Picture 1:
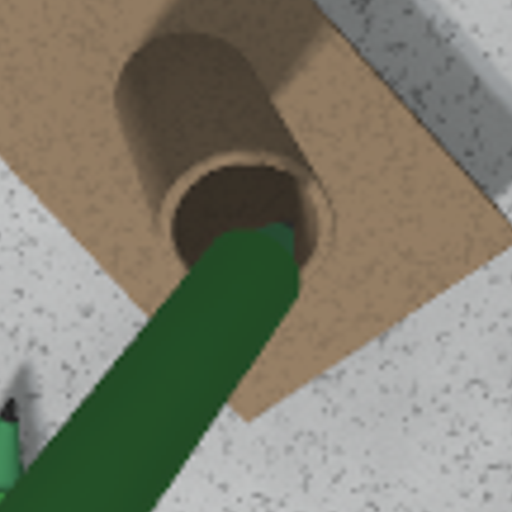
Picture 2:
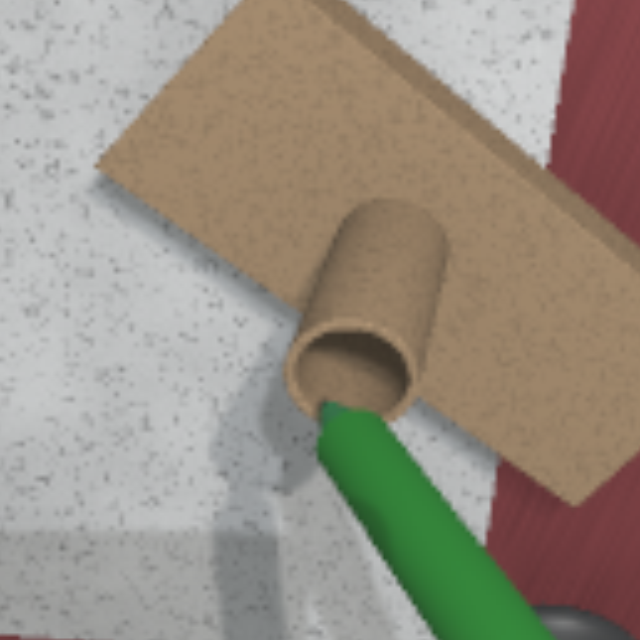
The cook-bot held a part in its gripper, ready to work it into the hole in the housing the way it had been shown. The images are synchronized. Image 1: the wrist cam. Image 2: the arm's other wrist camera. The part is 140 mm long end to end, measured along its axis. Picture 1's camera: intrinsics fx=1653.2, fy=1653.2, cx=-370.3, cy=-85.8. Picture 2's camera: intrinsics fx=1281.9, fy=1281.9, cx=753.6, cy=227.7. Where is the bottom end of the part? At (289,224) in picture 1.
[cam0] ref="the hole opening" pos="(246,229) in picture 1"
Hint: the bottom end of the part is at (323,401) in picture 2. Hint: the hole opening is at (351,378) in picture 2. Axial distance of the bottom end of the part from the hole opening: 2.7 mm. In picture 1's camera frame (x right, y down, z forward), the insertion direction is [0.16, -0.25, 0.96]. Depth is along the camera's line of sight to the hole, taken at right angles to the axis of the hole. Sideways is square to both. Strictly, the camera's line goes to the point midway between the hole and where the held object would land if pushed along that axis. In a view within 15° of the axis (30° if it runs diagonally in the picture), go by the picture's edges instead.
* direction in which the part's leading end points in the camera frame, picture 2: [-0.56, -0.32, 0.76]
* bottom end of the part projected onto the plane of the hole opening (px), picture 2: (326,392)
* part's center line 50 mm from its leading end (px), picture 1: (145,416)
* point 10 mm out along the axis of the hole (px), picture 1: (263,264)
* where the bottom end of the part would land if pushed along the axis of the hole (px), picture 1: (284,214)

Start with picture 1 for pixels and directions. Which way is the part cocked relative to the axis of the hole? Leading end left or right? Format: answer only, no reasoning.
right

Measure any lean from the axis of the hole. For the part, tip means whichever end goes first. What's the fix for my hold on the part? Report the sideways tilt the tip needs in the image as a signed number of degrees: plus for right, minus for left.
-25.7°
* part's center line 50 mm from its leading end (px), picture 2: (439,562)
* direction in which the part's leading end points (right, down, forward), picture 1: [0.60, -0.25, 0.76]

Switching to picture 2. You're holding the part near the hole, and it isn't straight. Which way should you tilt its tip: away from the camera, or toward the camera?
toward

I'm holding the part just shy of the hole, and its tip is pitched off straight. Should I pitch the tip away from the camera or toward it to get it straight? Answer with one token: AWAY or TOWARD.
TOWARD
